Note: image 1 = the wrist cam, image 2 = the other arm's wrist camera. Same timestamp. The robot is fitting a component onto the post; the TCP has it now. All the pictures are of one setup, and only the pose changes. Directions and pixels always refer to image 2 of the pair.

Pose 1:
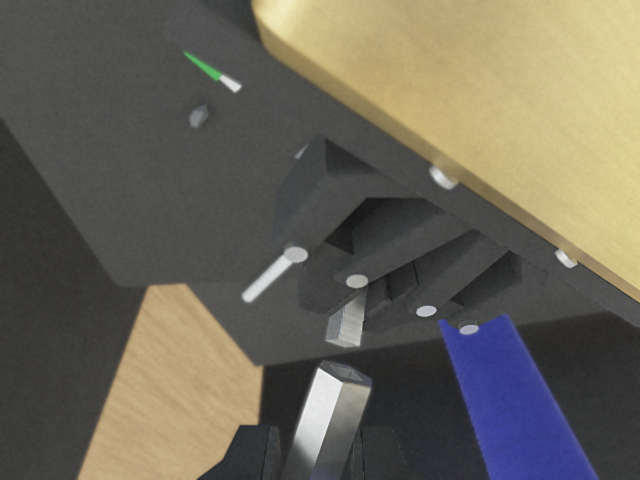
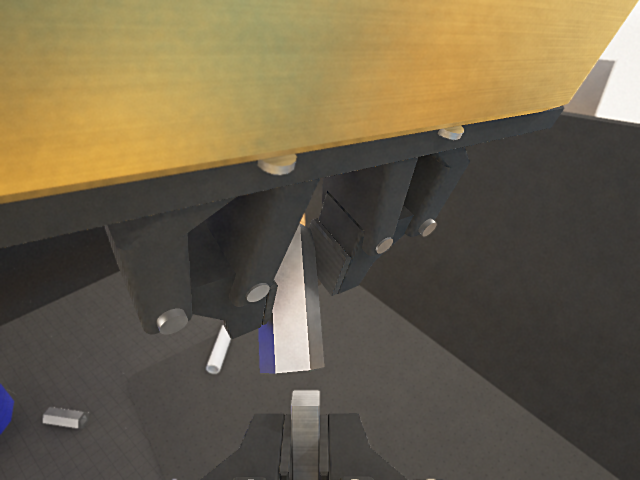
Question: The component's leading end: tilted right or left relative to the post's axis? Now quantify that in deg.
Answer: 3.2° right

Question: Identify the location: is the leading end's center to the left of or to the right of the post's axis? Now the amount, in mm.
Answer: 3.0 mm left

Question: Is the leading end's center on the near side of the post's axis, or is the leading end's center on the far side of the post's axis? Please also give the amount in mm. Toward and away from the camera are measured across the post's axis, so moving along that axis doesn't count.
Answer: 0.7 mm to the far side
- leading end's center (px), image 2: (292, 371)
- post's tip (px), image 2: (305, 398)
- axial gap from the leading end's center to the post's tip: 6.3 mm

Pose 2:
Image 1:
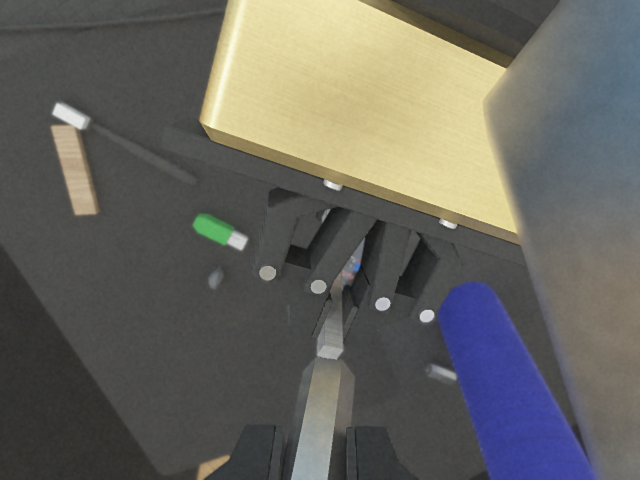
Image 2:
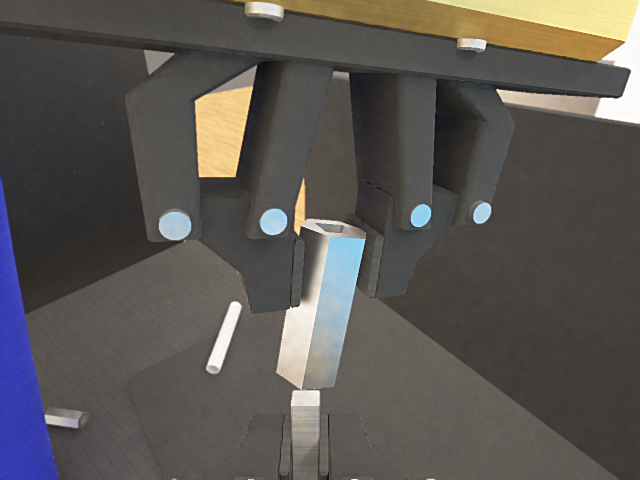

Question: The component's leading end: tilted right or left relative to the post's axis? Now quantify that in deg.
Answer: 9.6° left

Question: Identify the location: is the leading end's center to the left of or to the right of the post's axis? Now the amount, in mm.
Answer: 0.6 mm right

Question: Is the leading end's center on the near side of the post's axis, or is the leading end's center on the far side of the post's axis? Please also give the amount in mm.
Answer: 1.1 mm to the near side
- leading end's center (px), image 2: (308, 371)
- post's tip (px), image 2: (305, 398)
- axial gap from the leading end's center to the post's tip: 7.3 mm

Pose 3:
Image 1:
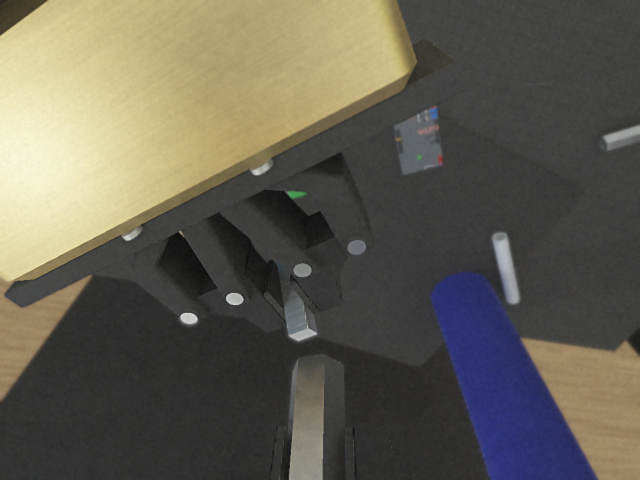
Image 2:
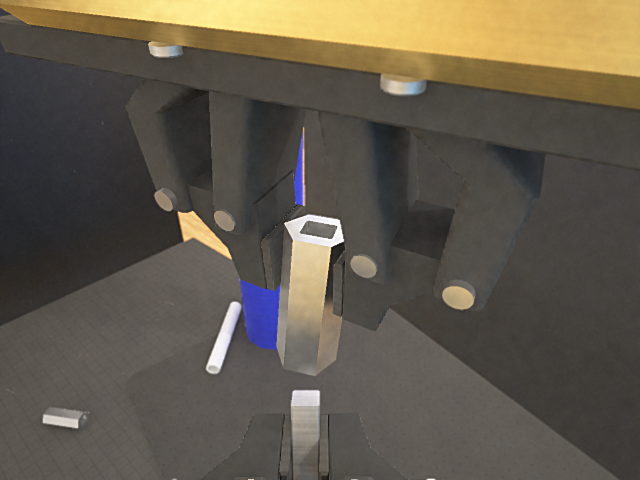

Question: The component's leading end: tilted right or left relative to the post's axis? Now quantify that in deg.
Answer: 4.9° left

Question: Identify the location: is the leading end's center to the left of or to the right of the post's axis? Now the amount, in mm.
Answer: 0.1 mm right

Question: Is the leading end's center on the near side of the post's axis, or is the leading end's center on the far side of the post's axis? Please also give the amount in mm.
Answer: 5.6 mm to the far side
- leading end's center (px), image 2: (305, 353)
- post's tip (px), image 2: (305, 398)
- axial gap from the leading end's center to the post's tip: 8.2 mm

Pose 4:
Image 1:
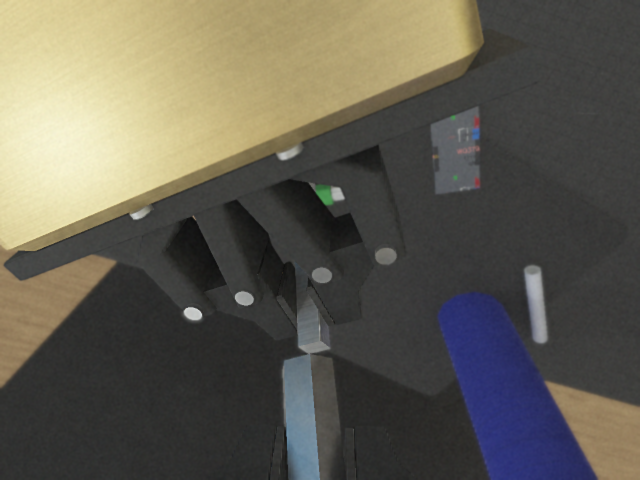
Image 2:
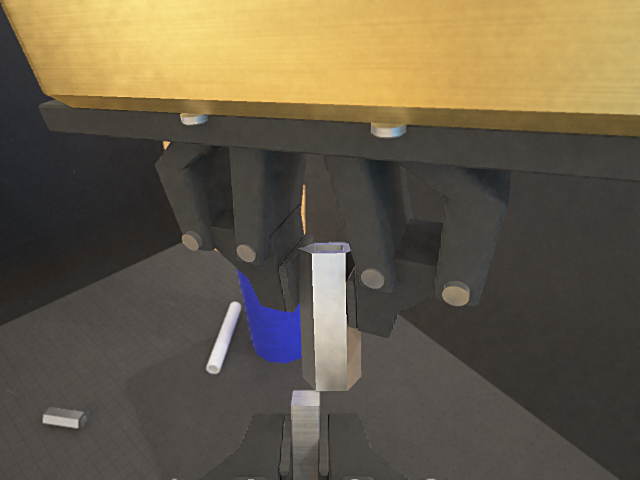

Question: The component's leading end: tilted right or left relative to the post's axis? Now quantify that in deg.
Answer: 1.5° right

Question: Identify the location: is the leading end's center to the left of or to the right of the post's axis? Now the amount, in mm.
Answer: 6.3 mm right

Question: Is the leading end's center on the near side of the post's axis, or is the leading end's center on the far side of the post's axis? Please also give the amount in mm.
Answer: 8.4 mm to the far side
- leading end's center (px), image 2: (331, 377)
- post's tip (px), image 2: (305, 398)
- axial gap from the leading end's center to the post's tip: 0.3 mm

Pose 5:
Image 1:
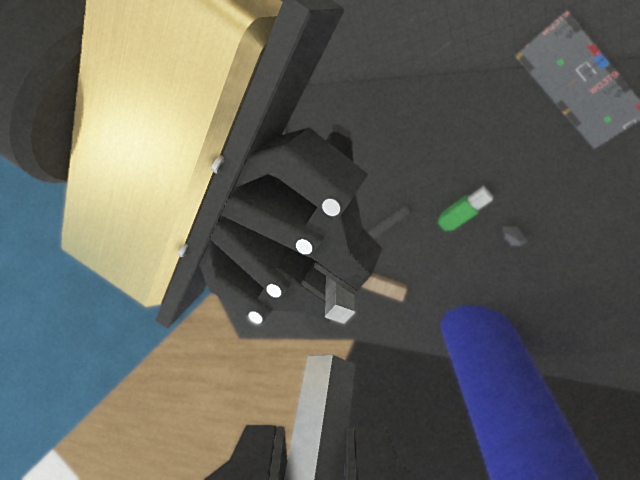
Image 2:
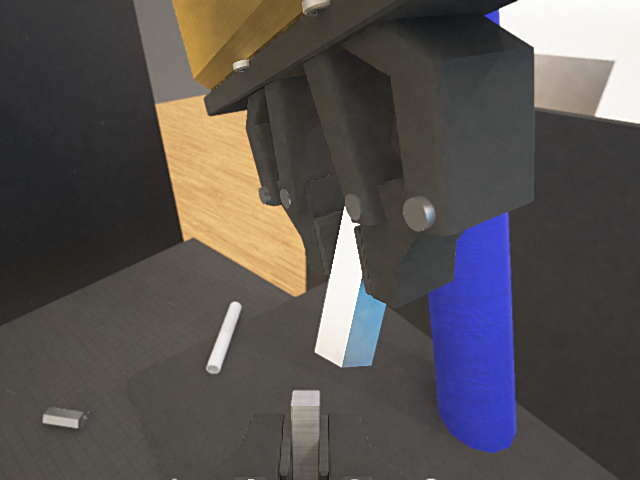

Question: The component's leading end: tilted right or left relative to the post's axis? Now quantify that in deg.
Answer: 10.8° left

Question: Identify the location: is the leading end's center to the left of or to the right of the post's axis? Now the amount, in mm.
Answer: 8.8 mm right

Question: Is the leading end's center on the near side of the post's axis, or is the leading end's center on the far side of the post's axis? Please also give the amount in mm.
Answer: 1.9 mm to the far side
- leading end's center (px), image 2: (343, 352)
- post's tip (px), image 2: (305, 398)
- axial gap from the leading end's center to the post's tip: 10.4 mm

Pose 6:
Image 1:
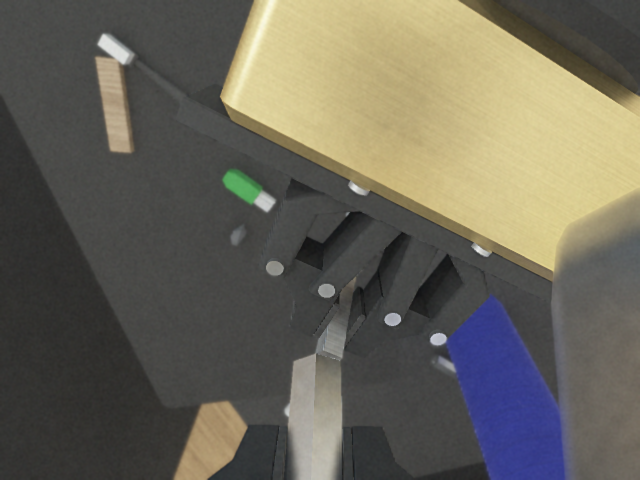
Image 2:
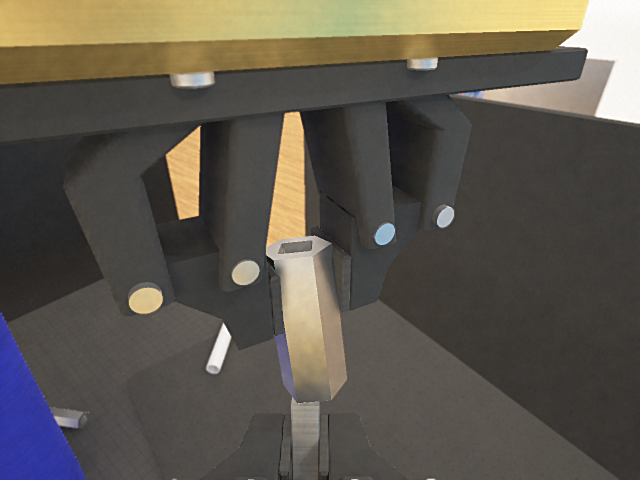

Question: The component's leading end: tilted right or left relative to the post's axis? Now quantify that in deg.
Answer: 6.9° right

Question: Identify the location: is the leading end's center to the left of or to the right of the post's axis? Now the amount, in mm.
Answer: 2.2 mm right

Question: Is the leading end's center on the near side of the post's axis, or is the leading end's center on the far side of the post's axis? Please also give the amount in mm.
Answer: 0.5 mm to the far side
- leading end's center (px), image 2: (315, 383)
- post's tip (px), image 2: (305, 398)
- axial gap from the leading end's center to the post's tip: 3.4 mm
